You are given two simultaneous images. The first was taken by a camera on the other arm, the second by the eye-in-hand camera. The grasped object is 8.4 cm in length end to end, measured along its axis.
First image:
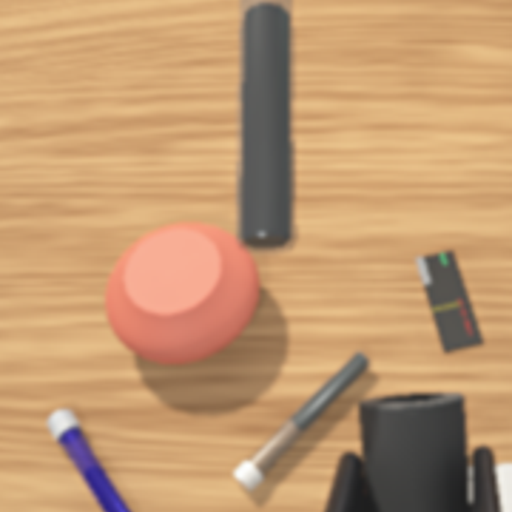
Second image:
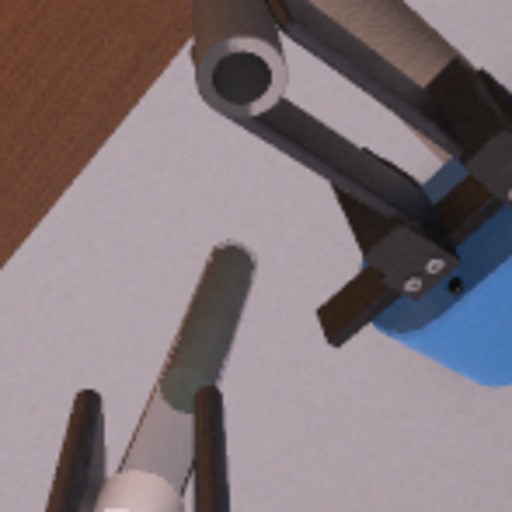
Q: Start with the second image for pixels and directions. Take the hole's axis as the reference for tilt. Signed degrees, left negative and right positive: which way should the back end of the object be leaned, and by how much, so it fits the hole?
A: +11°
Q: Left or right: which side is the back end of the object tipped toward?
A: Left
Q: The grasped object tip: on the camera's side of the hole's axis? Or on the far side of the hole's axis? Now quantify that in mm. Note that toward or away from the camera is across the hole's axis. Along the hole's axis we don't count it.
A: Far side, 25 mm
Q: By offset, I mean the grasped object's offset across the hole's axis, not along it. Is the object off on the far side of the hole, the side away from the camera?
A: Yes
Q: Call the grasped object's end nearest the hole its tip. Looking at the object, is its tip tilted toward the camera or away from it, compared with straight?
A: away
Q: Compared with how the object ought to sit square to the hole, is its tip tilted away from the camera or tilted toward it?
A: Away from the camera
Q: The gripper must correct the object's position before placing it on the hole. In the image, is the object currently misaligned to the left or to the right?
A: To the left
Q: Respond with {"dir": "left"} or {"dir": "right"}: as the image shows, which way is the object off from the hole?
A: {"dir": "left"}
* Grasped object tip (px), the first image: (266, 245)
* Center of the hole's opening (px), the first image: (411, 398)
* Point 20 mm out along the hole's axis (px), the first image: (402, 287)
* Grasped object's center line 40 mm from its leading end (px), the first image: (266, 44)
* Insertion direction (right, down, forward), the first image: [0.08, 1.00, 0.00]
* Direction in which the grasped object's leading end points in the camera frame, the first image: [0.03, 0.96, -0.28]
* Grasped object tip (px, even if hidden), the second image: (233, 261)
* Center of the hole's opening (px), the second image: (242, 78)
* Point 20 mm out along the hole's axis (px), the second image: (249, 128)
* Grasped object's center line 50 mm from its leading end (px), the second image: (181, 402)
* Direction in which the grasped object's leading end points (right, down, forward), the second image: [0.33, -0.37, 0.87]
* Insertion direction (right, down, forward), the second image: [0.11, -0.55, 0.82]
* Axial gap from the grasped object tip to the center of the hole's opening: 28 mm
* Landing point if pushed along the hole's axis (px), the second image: (226, 181)
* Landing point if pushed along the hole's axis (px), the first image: (280, 416)
